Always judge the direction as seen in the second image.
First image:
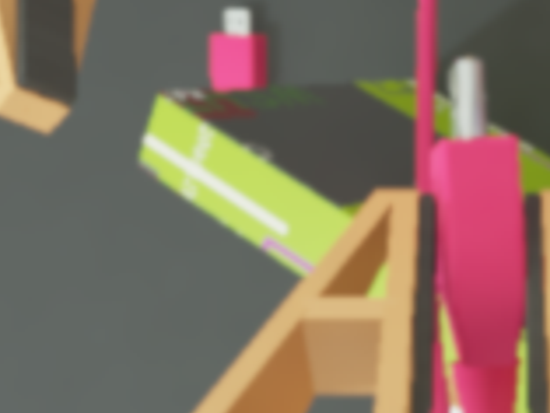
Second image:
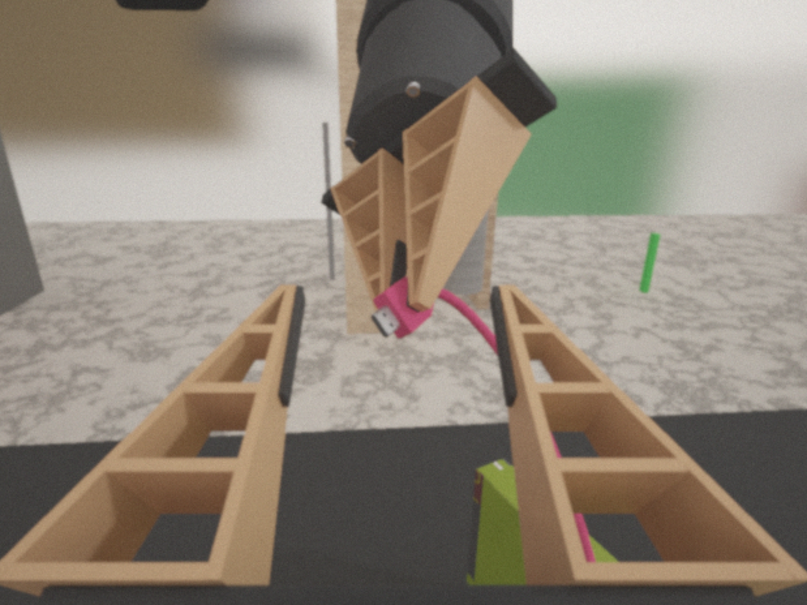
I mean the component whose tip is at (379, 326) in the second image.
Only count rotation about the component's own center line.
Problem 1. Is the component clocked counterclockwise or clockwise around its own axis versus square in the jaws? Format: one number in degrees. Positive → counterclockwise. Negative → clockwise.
+6
